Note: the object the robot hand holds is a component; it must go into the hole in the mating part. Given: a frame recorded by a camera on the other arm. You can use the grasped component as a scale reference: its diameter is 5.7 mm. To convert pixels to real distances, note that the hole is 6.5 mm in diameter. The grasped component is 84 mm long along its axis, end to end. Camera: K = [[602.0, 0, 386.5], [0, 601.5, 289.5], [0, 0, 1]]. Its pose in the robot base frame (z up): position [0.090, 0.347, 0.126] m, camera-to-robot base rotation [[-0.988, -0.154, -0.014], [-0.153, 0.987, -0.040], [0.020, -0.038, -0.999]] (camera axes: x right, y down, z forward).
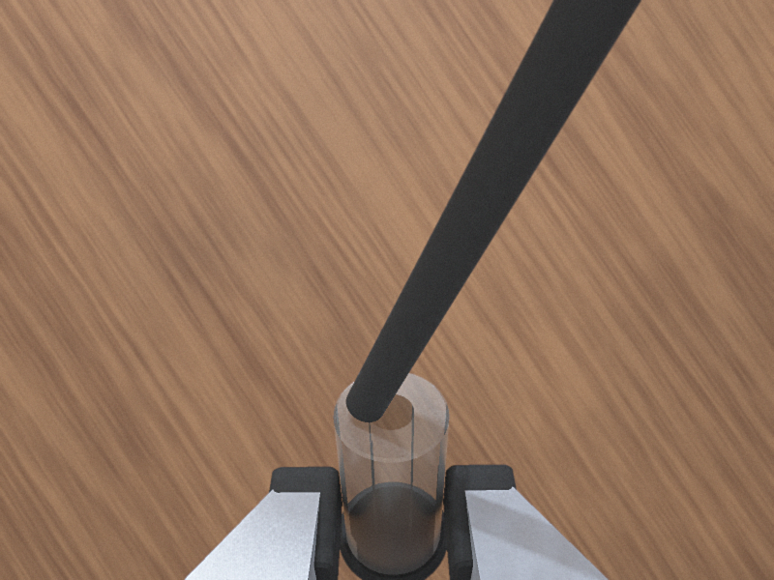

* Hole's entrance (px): [391, 411]
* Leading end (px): [365, 404]
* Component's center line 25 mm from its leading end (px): [432, 287]
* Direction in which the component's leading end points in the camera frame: [-0.32, 0.65, 0.69]
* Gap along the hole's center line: 1 mm
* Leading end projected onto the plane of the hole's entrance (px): [365, 411]
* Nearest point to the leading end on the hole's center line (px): [391, 404]
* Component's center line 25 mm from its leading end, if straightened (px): [357, 259]
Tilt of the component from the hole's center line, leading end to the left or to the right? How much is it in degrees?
Left, 19°
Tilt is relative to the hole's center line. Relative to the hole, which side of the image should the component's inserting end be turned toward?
Right
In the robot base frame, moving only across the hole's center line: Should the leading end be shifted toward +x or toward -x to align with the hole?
-x
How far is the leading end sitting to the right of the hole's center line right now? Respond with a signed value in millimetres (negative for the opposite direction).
-4
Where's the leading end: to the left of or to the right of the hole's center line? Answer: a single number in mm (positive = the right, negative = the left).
-4
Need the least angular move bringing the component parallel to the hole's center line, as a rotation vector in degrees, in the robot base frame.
[6, 14, 15]
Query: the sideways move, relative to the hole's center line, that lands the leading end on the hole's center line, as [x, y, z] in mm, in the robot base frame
[-3.5, -0.5, 0.2]
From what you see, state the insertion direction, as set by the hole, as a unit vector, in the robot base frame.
[-0.14, 0.74, -0.66]
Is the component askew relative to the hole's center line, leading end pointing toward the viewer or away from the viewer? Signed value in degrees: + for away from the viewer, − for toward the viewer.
+8
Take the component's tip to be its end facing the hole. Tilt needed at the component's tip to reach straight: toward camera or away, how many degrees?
Toward, 8°
